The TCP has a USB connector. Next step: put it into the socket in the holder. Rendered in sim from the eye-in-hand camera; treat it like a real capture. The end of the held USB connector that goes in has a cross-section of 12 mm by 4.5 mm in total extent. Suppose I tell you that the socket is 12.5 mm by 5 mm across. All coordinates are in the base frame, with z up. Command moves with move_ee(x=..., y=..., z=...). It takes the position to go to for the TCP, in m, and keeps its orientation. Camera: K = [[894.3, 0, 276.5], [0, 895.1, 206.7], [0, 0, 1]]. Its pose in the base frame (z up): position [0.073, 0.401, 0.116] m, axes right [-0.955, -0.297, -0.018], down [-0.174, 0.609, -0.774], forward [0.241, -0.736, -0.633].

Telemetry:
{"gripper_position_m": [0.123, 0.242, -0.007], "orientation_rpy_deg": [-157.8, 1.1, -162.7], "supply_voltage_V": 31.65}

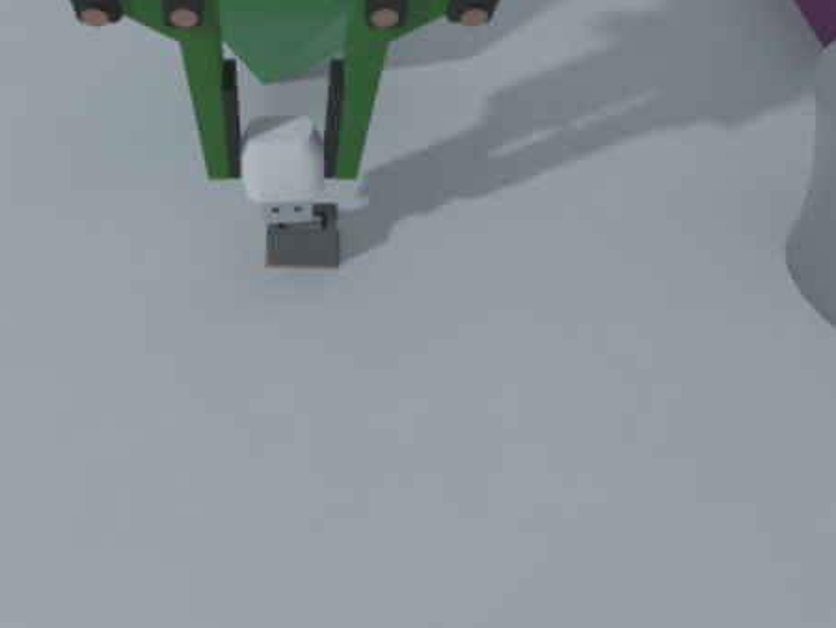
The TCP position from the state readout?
[0.123, 0.242, -0.007]

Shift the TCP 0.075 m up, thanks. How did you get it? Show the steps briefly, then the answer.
Now at [0.123, 0.242, -0.007]
Move by [0.000, 0.000, 0.075]
x: 0.123 + 0.000 = 0.123
y: 0.242 + 0.000 = 0.242
z: -0.007 + 0.075 = 0.068
Final answer: move_ee(x=0.123, y=0.242, z=0.068)

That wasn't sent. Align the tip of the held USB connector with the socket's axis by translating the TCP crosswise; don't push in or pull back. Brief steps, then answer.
Now at [0.123, 0.242, -0.007]
Move by [-0.003, -0.003, 0.001]
x: 0.123 - 0.003 = 0.120
y: 0.242 - 0.003 = 0.239
z: -0.007 + 0.001 = -0.006
Final answer: move_ee(x=0.120, y=0.239, z=-0.006)
